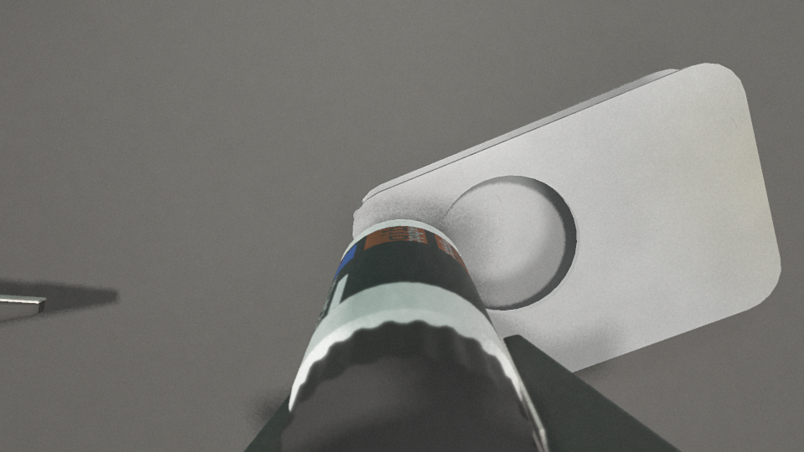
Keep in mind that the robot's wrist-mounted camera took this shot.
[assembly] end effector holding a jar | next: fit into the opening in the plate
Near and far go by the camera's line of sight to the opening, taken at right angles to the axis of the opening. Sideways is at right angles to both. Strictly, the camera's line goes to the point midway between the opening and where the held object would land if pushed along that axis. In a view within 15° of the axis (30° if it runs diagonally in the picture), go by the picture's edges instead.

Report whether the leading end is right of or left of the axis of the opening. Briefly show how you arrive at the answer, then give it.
Leading end at (401, 279), opening at (508, 247)
Gap along the axis ≈ 2.1 mm
Pushed straight in, it lands at (401, 277)
Its miss has a component of 110.1 px left
Scale that way ≈ 2.86 px/mm
Offset = 110.1 / 2.86 = 38.5 mm
Answer: left
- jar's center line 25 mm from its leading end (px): (402, 310)
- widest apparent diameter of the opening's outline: 146 px
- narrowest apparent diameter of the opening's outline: 135 px
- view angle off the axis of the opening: 22°
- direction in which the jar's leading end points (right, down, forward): [-0.01, -0.24, 0.97]
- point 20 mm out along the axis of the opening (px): (523, 266)
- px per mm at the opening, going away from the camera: 2.7
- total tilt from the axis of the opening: 0°
